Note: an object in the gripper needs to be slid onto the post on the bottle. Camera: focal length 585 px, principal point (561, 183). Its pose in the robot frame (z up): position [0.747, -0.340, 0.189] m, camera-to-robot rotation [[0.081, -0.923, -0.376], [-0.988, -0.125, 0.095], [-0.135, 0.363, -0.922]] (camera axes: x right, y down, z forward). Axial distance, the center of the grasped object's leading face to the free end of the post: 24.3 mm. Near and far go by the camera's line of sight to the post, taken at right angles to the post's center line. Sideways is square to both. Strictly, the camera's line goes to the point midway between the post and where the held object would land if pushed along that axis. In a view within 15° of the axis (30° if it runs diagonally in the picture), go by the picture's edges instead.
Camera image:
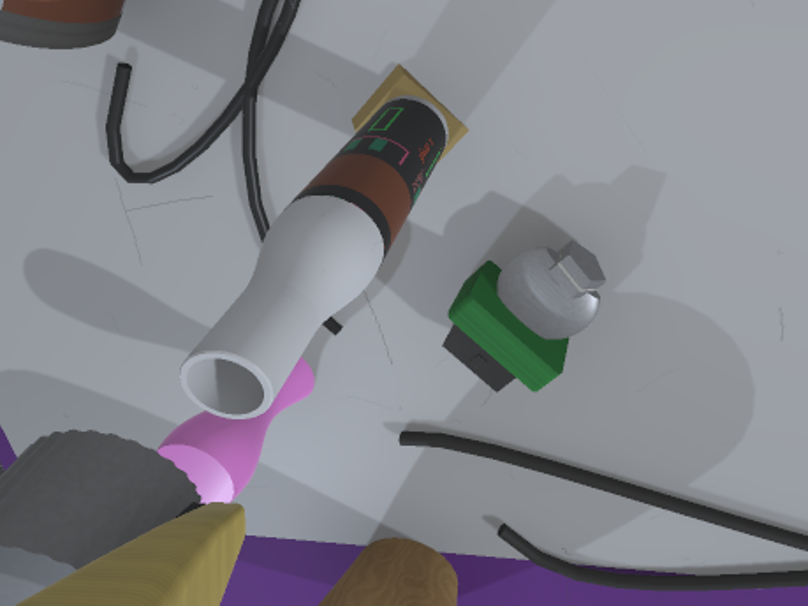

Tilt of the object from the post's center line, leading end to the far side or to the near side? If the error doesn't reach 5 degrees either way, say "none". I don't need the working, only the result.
none
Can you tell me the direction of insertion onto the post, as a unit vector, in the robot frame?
[0.08, 0.10, -0.99]
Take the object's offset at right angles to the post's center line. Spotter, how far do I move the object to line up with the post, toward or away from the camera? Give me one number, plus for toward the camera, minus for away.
-7.3 mm
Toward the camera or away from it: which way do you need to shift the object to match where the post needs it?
Away
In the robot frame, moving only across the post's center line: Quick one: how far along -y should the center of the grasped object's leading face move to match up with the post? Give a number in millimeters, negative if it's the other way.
-1.1
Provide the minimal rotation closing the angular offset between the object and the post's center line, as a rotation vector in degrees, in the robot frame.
[0, 2, 0]
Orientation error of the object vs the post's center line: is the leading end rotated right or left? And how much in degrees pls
left, 1 degree
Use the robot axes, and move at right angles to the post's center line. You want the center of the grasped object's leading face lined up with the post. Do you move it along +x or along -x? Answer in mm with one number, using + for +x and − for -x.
-8.1
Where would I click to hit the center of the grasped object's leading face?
(115, 487)
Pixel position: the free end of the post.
(225, 387)
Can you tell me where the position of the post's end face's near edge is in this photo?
(245, 360)
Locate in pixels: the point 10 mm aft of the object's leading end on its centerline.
(50, 572)
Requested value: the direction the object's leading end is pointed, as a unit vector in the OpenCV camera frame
[0.04, -0.48, 0.88]
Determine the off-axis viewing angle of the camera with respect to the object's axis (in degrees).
64 degrees
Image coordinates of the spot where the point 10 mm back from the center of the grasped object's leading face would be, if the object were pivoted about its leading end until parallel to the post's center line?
(49, 571)
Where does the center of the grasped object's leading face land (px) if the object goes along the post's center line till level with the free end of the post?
(222, 351)
